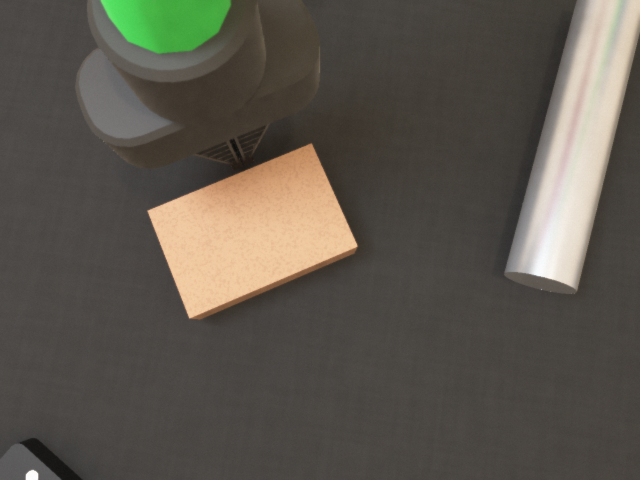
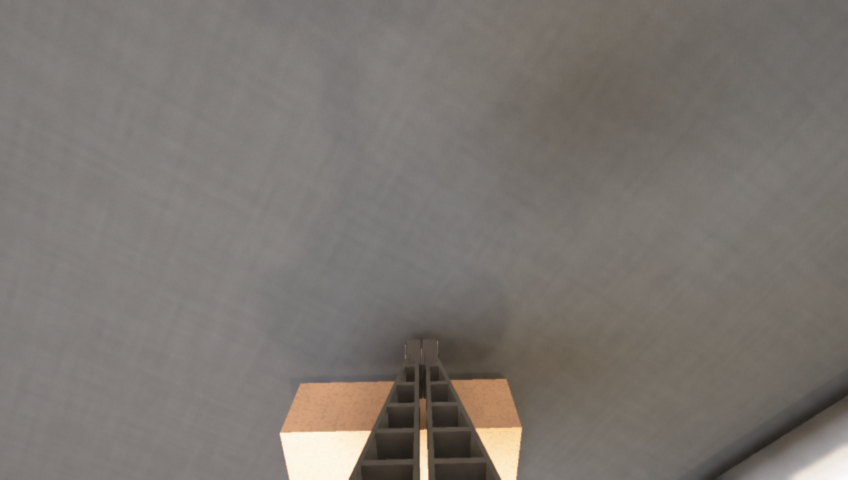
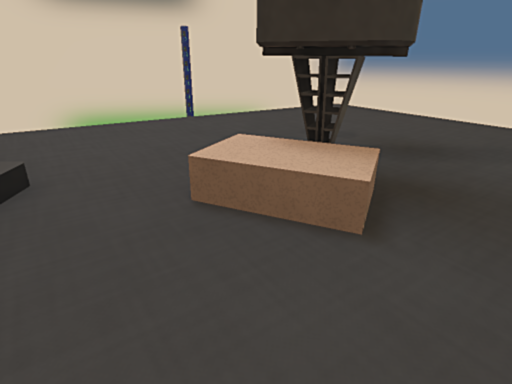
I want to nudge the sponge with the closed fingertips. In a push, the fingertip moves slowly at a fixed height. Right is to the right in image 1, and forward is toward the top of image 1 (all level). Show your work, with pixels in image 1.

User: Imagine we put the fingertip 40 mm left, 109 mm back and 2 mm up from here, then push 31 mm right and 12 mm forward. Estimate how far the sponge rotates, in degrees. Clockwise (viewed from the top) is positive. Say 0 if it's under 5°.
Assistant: Center of mass: (254, 232)
Path: (167, 321) to (218, 302)
Looking along the push, its line passes 32 mm right of the center of mass.
Pushing on the right turns it counterclockwise.
Answer: -8
